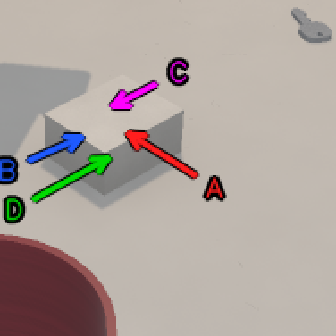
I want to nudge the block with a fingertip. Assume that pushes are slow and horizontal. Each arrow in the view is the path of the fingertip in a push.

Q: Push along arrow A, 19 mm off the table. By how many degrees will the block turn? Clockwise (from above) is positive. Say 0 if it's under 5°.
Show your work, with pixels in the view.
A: The push goes from [194, 175] to [129, 134].
In the view, it goes mostly left.
The center of mass is at [113, 133]. Projected to the push's height, it's at [113, 123].
The push's line passes through the center of mass.
Pushing left, through the center of mass, slides it with almost no turn.
Answer: 0
